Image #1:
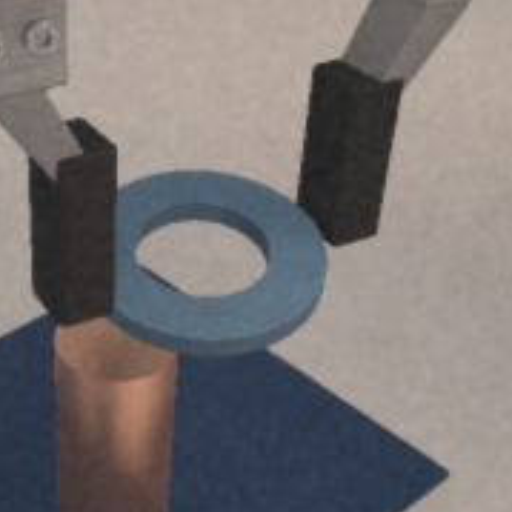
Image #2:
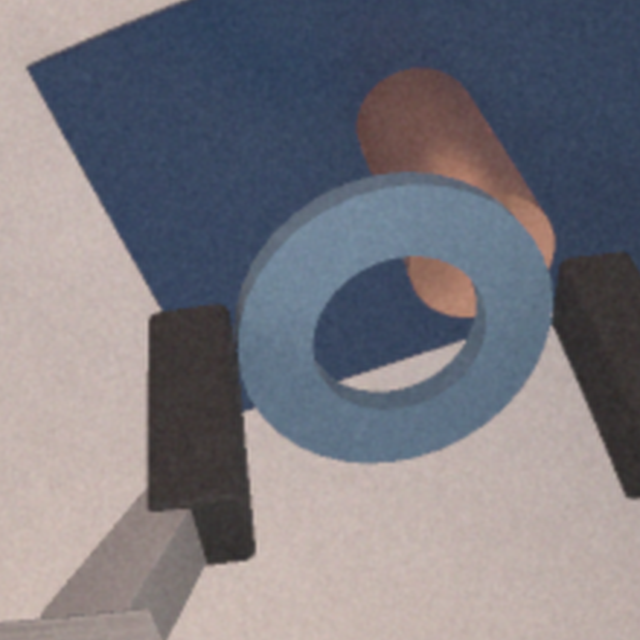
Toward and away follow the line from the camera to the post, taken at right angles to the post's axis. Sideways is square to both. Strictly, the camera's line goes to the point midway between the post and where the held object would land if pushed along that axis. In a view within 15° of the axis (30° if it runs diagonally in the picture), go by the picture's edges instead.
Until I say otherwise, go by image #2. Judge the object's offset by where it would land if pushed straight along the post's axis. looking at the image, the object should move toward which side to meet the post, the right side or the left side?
the right side
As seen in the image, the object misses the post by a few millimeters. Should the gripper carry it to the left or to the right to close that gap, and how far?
To the right, 16.0 mm
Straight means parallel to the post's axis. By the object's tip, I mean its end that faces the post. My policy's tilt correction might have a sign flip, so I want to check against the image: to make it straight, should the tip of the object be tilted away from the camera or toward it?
The tip should be tilted toward the camera.
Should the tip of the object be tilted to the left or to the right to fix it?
The tip should be tilted to the right.
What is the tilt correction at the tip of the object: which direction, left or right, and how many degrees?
Right, 6°
